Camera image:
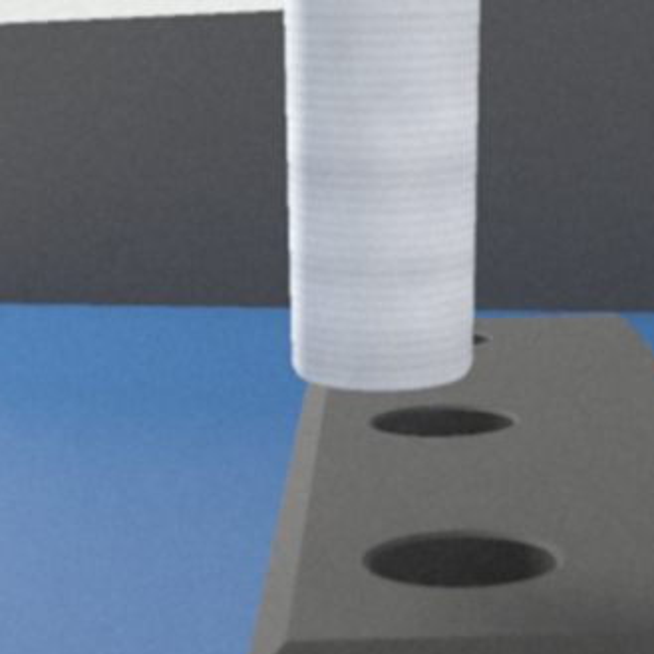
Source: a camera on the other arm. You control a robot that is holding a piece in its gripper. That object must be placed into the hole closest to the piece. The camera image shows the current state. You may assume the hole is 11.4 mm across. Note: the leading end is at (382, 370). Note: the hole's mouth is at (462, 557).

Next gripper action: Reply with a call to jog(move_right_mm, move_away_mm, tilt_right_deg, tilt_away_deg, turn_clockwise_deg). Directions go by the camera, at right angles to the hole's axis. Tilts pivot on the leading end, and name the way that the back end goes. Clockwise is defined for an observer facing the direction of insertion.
jog(4.4, 3.0, -2, 2, 0)
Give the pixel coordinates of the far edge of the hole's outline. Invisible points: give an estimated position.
(460, 531)
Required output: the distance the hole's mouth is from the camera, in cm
10.6 cm
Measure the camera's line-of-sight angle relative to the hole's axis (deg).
73
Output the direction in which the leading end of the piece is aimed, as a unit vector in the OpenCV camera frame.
[0.01, 0.91, 0.41]
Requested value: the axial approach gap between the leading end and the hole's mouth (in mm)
12
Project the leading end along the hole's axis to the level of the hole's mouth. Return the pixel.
(388, 573)
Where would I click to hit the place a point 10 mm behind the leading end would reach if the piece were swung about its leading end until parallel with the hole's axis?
(377, 183)
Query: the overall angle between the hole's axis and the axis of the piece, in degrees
3
